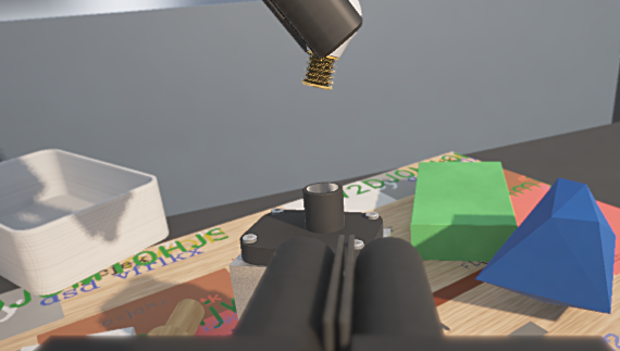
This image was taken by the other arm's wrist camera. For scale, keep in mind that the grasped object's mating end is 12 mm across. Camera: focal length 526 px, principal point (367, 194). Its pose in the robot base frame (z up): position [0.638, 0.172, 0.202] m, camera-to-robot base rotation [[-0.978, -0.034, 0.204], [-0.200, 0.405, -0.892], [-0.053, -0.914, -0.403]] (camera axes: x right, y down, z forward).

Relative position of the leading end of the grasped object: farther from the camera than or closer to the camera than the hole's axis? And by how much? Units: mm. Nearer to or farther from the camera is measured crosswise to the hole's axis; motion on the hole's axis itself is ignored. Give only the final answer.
closer, 2.4 mm
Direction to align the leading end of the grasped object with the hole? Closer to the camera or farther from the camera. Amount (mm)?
farther, 2.4 mm
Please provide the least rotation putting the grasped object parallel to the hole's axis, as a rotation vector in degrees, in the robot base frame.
[-8, 14, 1]
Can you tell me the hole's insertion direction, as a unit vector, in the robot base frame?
[0.00, 0.09, -1.00]
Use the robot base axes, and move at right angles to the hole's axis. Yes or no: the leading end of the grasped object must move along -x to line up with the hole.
no
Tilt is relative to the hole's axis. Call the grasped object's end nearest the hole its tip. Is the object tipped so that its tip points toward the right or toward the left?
Its tip points toward the left.
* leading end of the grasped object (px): (316, 86)
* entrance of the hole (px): (322, 187)
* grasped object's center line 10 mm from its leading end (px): (322, 59)
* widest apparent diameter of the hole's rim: 32 px
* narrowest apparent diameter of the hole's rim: 10 px
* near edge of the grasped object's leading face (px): (316, 87)
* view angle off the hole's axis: 72°
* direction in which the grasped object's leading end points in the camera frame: [-0.23, 0.94, 0.24]
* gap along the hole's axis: 39.9 mm
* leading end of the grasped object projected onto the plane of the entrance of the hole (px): (323, 189)
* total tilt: 16°
